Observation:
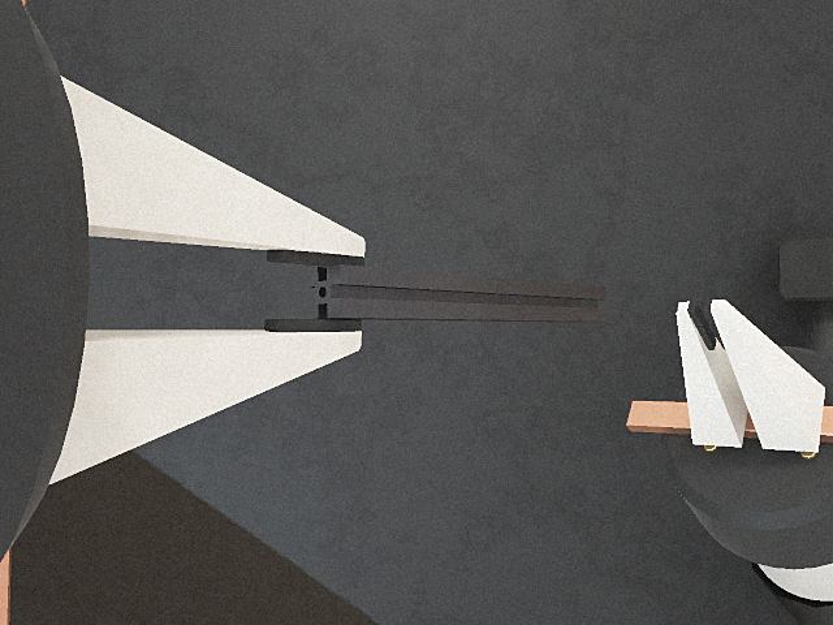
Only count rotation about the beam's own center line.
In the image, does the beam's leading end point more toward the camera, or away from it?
away
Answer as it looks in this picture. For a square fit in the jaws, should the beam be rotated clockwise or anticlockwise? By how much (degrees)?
5° clockwise
